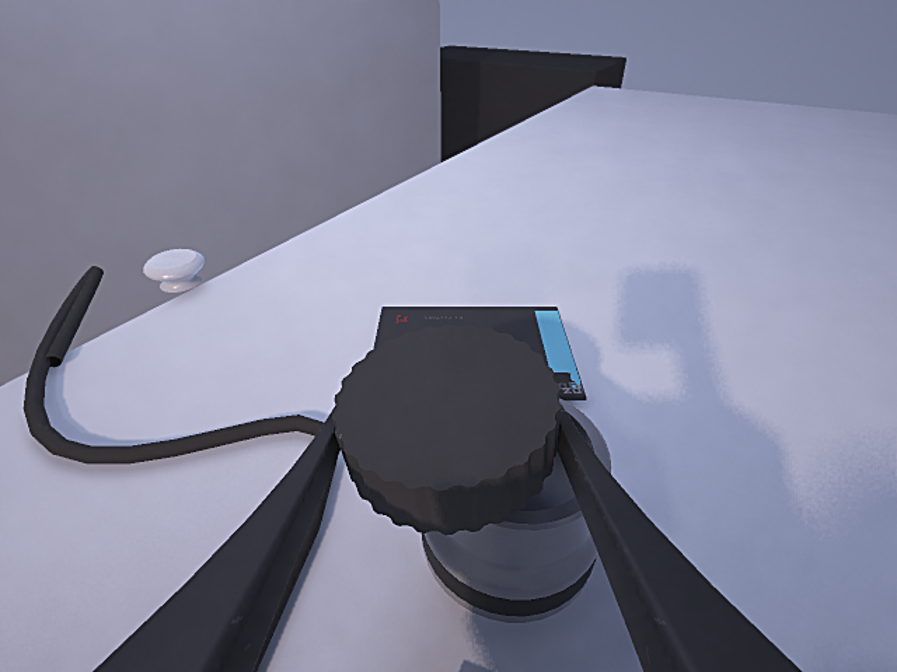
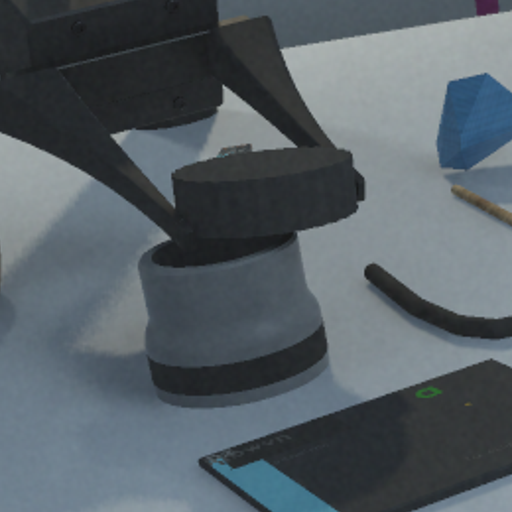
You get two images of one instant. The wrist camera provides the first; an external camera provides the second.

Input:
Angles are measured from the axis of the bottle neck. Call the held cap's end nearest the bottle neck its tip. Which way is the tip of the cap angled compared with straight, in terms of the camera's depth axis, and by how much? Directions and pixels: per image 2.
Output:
Toward the camera, 3°
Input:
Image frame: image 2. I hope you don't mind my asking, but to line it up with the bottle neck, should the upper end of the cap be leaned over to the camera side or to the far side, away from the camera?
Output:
Camera side
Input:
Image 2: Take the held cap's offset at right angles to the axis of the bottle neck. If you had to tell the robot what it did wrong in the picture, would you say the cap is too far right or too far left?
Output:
I'd say it's too far right.
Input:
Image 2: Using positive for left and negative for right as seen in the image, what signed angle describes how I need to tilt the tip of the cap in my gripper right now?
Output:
-4°
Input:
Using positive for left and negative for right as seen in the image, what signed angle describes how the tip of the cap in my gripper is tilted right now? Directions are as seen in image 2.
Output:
4°
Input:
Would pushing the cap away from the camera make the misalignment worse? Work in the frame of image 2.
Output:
Yes
